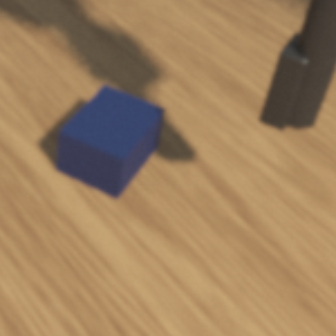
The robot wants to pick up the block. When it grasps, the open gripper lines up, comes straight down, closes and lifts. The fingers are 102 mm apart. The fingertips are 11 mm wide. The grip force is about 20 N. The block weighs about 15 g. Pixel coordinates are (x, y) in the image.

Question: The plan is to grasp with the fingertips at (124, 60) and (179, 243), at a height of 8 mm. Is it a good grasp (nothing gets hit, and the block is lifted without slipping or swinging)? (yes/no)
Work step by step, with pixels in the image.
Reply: Way in: clear.
The fingers overlap it by 11 mm from their tips.
They meet a corner or a slope.
That's too steep for friction to hold.
Answer: no
